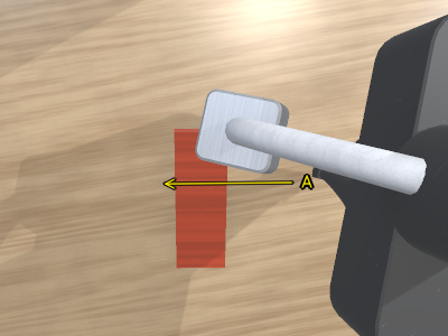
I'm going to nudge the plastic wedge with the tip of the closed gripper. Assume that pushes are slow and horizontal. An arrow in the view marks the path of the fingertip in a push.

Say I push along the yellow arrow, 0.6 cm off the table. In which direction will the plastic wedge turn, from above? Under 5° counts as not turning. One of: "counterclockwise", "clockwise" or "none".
clockwise
